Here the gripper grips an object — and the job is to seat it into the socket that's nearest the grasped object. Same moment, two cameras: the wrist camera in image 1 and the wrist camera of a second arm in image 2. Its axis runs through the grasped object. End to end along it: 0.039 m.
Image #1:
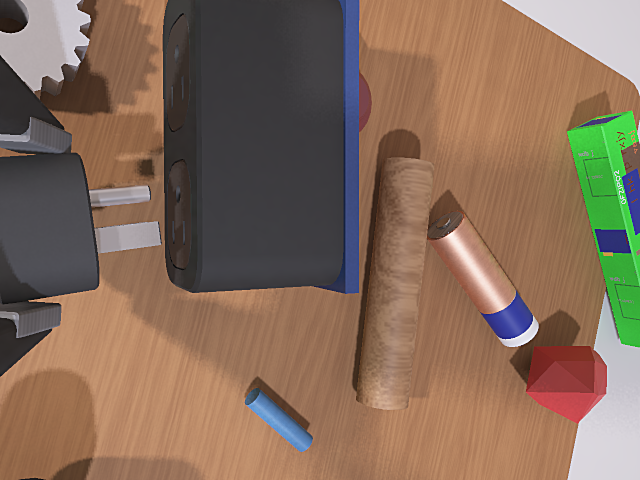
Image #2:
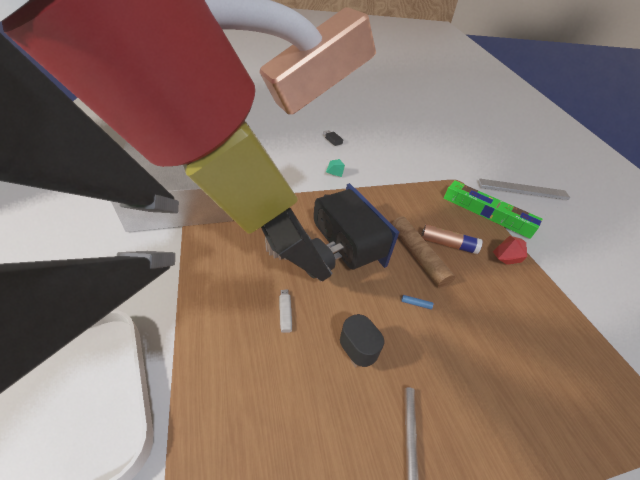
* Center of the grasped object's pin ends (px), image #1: [152, 214]
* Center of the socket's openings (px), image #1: [178, 214]
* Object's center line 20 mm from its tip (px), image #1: [74, 222]
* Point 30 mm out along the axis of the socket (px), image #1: [64, 214]
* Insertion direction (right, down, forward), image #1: [0.89, -0.02, 0.46]
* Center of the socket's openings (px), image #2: [344, 247]
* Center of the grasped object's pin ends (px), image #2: [337, 246]
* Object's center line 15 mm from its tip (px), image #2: [326, 252]
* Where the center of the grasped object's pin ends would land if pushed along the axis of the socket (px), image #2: [344, 244]
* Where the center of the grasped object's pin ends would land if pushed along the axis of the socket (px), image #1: [182, 214]
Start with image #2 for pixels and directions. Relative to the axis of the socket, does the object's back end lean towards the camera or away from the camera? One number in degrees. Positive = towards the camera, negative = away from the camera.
+5
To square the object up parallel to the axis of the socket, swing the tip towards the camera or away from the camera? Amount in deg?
Towards, 5 deg
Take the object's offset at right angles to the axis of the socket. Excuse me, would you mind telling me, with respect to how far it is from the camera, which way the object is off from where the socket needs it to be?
Too near the camera
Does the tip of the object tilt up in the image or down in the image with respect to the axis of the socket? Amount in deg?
Up, 5 deg
